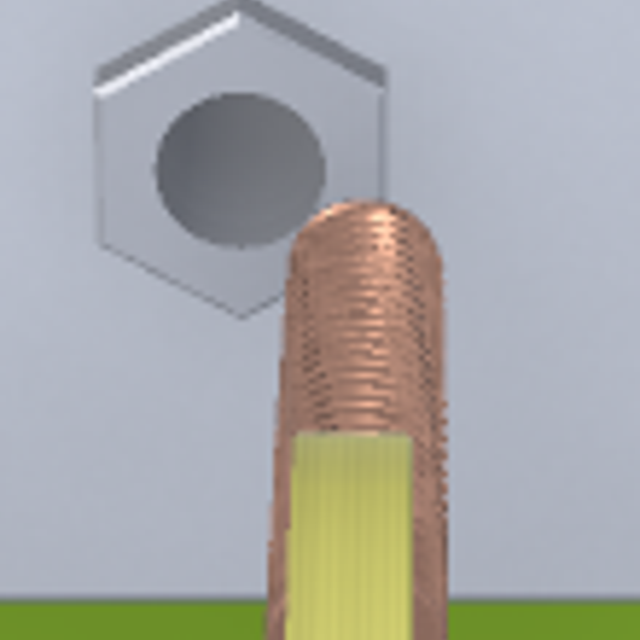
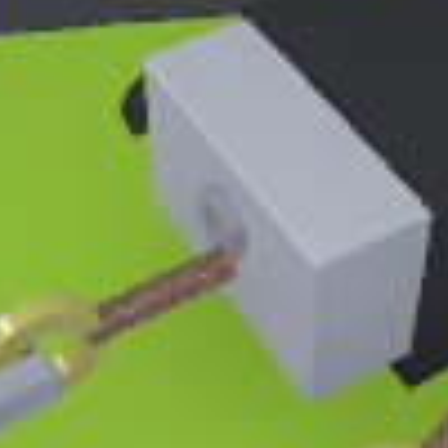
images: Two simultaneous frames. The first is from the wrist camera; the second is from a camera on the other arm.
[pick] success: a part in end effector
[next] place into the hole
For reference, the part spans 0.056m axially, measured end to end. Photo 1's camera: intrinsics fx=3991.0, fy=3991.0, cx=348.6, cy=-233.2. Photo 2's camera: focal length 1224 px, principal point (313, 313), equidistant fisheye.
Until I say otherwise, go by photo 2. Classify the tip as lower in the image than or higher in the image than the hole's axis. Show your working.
Tip at (228, 261), hole at (214, 225)
Gap along the axis ≈ 0.3 mm
Pushed straight in, it lands at (229, 261)
Its miss has a component of 38.9 px toward the bottom of the picture
Scale that way ≈ 4.87 px/mm
Offset = 38.9 / 4.87 = 8.0 mm
Answer: Lower

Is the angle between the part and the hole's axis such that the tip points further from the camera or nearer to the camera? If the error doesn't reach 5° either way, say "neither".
neither

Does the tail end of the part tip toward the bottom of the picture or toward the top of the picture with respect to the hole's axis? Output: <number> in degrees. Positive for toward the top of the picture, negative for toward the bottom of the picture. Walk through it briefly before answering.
Tip at (228, 261)
30 mm back along its center line: (97, 324)
If it were straight, that would be at (98, 321)
The difference has a component of 2.6 px toward the bottom of the picture
At about 5.04 px/mm, that's 2.6 / 5.04 = 0.5 mm
Its tail end leans asin(0.5 / 30) = 1° that way, so its tip points toward the top of the picture
Answer: -1
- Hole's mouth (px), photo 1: (240, 171)
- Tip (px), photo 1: (365, 265)
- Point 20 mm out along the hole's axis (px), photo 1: (229, 354)
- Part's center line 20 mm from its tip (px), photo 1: (360, 476)
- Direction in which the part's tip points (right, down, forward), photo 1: [0.02, -0.36, 0.93]
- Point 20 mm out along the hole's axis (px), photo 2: (127, 263)
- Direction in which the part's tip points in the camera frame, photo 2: [0.85, -0.43, 0.31]
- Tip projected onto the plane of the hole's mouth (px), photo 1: (365, 262)
